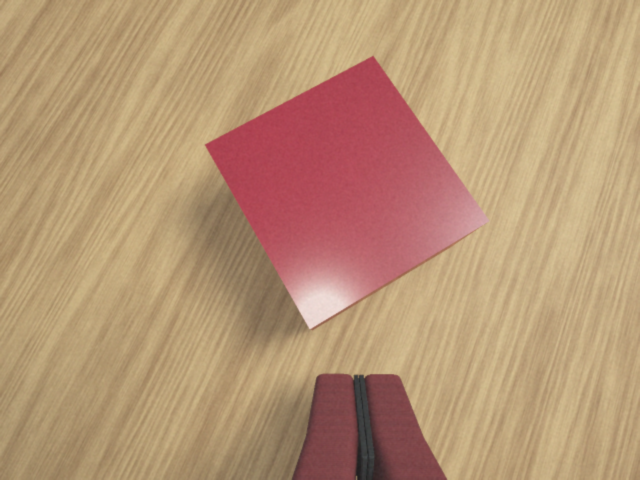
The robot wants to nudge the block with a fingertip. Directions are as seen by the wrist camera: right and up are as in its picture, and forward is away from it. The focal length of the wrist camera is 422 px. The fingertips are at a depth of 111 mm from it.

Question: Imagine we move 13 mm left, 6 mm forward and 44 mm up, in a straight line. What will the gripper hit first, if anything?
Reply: The block

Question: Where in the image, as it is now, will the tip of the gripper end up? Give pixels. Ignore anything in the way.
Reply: (309, 231)
